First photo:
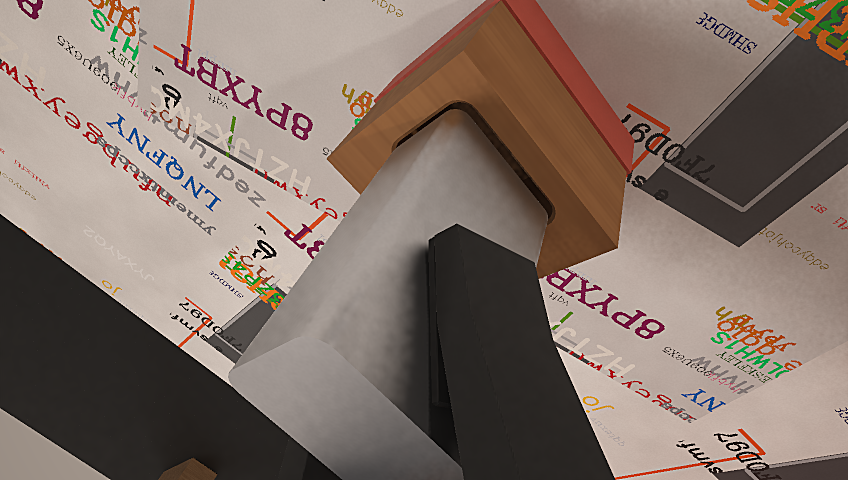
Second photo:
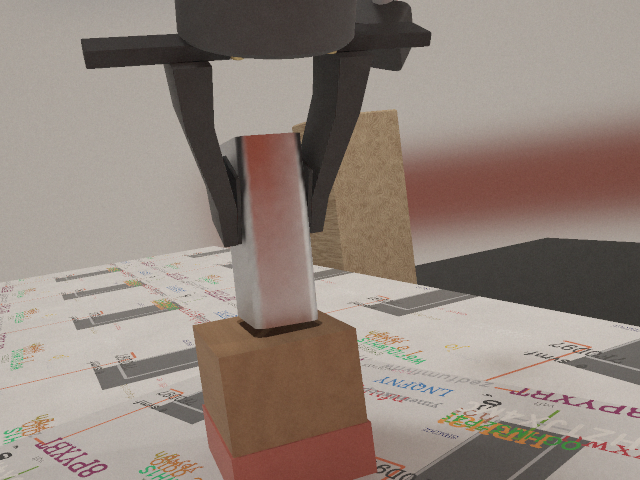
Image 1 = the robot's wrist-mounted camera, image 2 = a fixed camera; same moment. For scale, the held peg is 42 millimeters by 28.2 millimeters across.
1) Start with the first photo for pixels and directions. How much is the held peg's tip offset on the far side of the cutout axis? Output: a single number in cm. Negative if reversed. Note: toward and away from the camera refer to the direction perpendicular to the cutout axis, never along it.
+0.03

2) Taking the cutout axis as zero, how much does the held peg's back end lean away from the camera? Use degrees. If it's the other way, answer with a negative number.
-2
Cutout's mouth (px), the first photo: [472, 182]
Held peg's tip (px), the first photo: [468, 188]
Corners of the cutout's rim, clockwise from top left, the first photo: [388, 149], [462, 96], [559, 216], [480, 253]
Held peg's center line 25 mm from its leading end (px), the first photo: [443, 242]
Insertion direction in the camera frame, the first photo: [0.32, -0.61, 0.72]
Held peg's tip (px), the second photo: [276, 316]
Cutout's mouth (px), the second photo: [277, 322]
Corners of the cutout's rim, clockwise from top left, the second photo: [236, 320], [294, 308], [323, 324], [258, 338]
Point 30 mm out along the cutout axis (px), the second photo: [268, 256]
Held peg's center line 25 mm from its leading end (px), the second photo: [270, 261]
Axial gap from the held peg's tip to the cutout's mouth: 0.26 cm
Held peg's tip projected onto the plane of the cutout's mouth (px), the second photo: [277, 322]
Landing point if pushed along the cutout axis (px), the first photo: [471, 183]
